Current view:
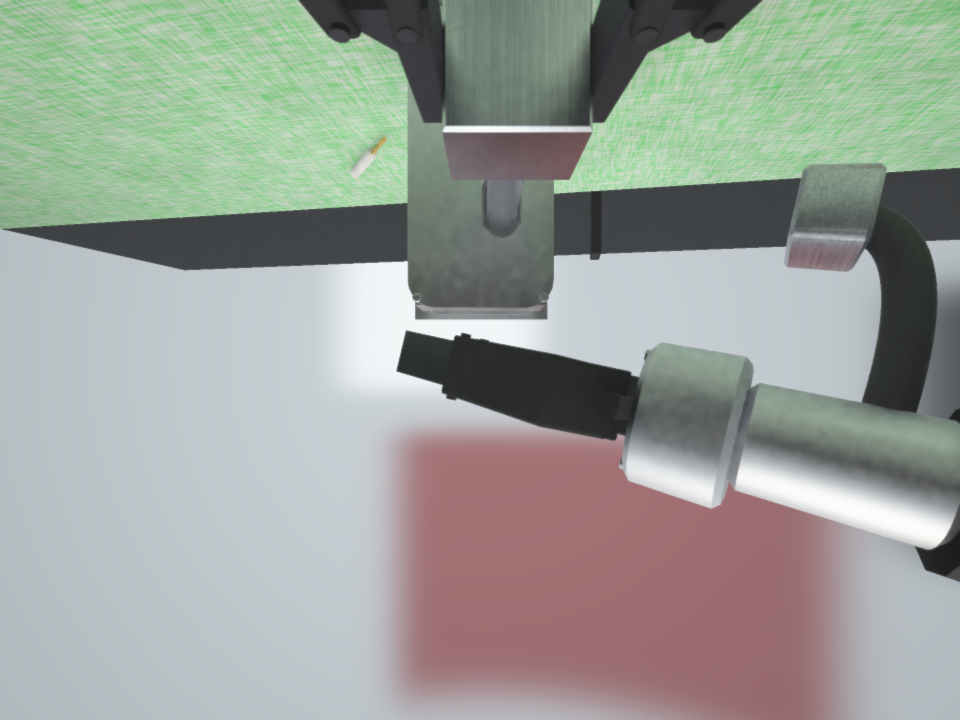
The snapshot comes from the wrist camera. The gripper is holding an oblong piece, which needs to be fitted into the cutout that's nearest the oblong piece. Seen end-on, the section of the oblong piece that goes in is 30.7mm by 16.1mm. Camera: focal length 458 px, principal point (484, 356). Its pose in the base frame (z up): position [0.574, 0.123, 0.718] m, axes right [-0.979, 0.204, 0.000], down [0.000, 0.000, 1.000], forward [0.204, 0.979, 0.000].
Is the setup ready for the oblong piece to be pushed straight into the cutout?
Yes. It's lined up and straight, so slide it straight in.

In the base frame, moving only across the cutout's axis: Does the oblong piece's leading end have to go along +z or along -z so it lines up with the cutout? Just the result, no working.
+z

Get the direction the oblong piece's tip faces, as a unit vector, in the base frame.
[0.20, 0.98, 0.00]

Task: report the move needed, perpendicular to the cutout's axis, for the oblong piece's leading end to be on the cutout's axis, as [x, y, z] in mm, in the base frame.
[0.0, 0.0, 1.3]
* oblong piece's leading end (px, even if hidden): (501, 201)
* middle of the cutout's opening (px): (501, 204)
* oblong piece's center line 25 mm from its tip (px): (503, 184)
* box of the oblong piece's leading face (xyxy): [489, 176, 513, 226]
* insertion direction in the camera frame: [0.00, 0.00, 1.00]
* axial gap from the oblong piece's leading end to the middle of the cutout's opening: 1.1 mm
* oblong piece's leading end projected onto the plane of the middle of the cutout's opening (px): (501, 202)
